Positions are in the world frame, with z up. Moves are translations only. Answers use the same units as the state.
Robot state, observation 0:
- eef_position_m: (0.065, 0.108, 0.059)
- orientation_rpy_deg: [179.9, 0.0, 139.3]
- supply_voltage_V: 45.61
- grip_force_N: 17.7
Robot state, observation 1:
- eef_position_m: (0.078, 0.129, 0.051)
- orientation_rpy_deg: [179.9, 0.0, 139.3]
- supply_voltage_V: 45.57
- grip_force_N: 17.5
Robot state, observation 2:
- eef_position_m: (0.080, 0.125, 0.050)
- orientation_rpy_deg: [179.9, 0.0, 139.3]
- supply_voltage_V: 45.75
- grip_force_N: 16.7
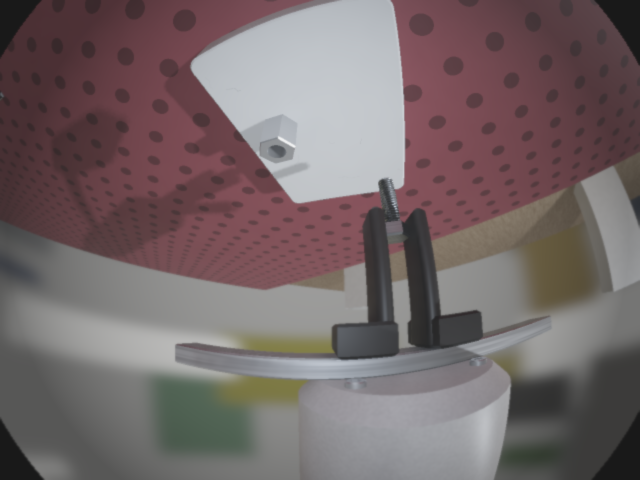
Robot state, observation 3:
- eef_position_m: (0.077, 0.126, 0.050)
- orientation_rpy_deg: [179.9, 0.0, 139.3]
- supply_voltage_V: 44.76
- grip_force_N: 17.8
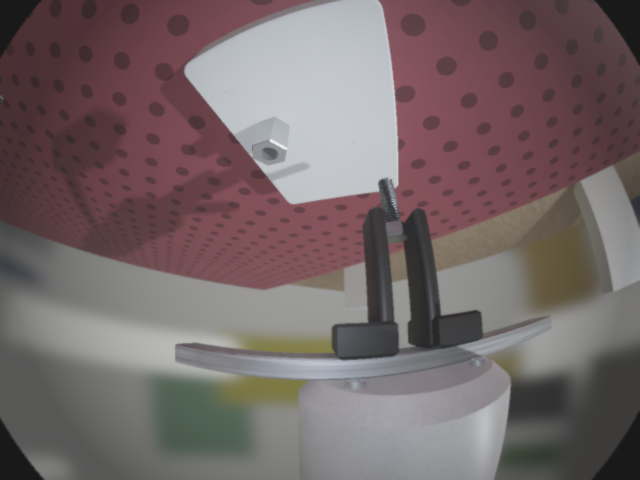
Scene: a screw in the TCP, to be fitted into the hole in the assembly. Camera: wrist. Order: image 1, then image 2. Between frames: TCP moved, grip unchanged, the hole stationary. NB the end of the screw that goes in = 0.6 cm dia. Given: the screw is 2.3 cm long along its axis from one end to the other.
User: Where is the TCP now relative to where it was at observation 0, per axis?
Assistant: (0.012, 0.018, -0.009)
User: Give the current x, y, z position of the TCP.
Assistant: (0.077, 0.126, 0.050)
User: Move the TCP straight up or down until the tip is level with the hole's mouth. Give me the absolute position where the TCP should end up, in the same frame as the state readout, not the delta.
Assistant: (0.077, 0.126, 0.044)
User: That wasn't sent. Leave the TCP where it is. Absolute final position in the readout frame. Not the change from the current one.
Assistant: (0.077, 0.126, 0.050)
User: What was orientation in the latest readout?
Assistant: [179.9, 0.0, 139.3]
